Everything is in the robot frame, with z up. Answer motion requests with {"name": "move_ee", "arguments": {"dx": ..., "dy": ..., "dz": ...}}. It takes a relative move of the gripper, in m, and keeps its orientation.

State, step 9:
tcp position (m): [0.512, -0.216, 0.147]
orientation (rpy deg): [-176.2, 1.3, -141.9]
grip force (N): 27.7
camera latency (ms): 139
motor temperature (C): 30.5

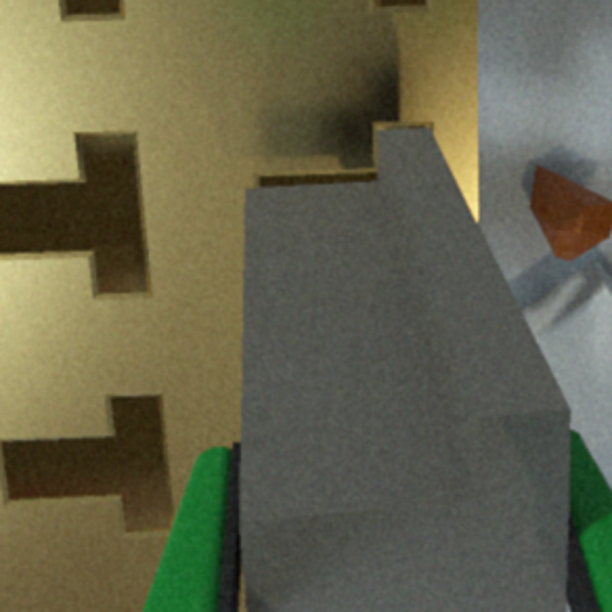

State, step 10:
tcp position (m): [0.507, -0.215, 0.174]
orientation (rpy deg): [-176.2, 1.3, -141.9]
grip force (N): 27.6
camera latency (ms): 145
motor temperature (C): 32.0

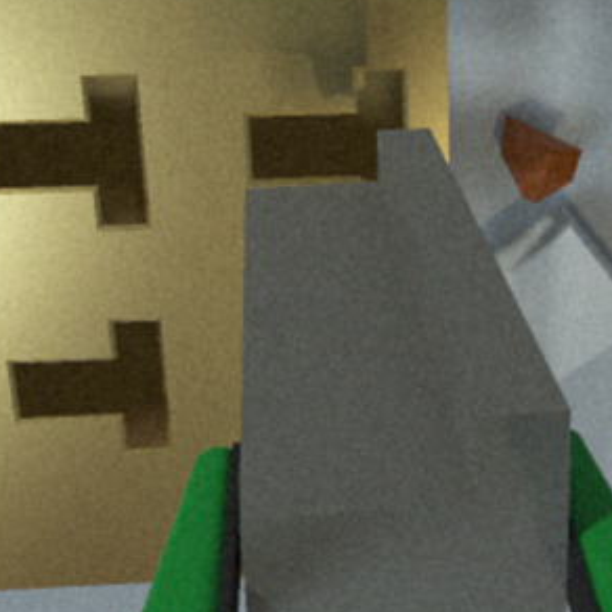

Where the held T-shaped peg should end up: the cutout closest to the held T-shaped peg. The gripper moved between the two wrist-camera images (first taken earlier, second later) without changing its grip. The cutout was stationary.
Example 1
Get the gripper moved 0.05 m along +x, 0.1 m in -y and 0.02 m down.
{"name": "move_ee", "arguments": {"dx": 0.050, "dy": -0.100, "dz": -0.020}}
